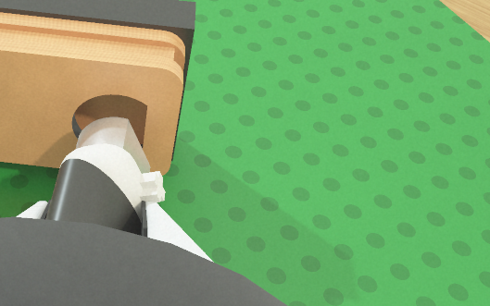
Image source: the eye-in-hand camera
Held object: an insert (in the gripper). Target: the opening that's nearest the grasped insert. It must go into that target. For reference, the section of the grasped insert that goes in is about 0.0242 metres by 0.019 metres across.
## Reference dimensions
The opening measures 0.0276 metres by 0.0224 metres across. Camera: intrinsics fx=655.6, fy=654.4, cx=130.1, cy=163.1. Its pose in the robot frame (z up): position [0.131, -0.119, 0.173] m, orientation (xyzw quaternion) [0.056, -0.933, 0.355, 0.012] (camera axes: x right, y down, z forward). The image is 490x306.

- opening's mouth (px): [116, 128]
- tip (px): [118, 145]
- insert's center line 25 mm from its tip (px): [105, 210]
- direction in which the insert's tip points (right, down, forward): [0.12, -0.72, 0.68]
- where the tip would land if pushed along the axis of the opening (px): [120, 128]

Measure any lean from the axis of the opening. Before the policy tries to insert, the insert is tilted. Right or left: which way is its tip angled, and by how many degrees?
Right, 2 degrees

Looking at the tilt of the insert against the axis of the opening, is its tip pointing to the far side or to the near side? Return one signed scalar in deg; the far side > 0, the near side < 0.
1

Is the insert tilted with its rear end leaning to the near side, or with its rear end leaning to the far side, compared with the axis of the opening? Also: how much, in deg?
near side, 1 deg

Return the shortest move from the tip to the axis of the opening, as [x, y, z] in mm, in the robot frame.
[1.3, 0.0, 0.1]

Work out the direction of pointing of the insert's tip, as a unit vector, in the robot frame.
[-0.03, -1.00, -0.02]

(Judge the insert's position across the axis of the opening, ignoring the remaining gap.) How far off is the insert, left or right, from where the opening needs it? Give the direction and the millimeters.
1.3 mm right

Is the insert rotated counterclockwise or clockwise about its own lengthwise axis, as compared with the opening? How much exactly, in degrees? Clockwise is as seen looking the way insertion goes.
counterclockwise, 24 deg

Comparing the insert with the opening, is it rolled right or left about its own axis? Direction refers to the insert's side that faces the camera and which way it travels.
left

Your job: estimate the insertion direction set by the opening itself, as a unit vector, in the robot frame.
[0.00, -1.00, 0.00]
